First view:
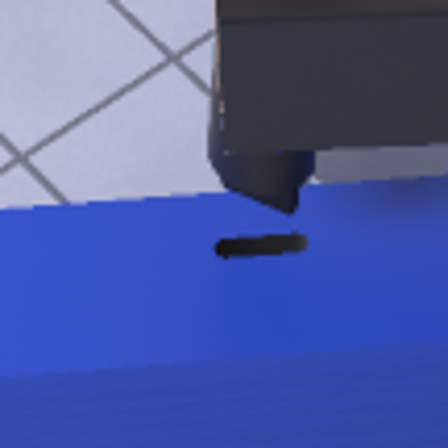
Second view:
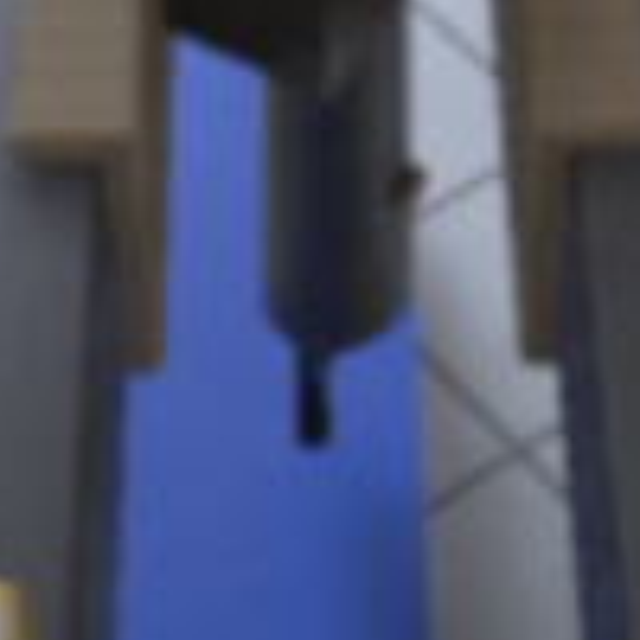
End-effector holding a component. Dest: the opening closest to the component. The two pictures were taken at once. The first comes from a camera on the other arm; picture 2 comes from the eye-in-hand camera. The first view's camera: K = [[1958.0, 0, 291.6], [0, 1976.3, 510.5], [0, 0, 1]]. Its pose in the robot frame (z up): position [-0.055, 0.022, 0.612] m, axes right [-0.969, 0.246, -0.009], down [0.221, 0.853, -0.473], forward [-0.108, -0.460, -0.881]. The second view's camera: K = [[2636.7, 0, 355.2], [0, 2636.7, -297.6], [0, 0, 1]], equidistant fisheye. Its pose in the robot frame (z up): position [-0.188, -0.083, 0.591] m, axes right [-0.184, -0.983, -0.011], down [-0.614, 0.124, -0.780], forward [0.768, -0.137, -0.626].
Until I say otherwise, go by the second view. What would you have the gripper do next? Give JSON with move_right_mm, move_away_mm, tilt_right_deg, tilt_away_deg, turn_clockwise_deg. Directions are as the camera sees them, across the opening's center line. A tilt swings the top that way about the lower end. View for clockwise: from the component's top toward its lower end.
{"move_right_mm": -1.9, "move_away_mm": 0.0, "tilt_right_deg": 0, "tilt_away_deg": 4, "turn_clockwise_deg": -31}
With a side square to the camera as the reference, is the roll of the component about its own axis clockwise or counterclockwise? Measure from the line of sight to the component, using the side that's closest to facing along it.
Clockwise
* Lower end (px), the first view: (258, 197)
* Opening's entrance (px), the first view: (261, 245)
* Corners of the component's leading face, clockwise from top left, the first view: (226, 177), (296, 207), (291, 216), (220, 186)
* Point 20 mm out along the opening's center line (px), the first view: (256, 123)
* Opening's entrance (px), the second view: (312, 392)
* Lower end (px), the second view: (338, 341)
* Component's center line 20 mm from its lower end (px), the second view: (336, 163)
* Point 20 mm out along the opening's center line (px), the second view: (304, 207)
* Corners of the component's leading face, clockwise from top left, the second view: (359, 294), (376, 302), (316, 389), (299, 381)
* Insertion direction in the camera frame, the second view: [0.01, 0.78, 0.63]
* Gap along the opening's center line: 5.8 mm
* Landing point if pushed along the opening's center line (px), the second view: (339, 392)
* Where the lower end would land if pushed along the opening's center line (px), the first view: (259, 230)
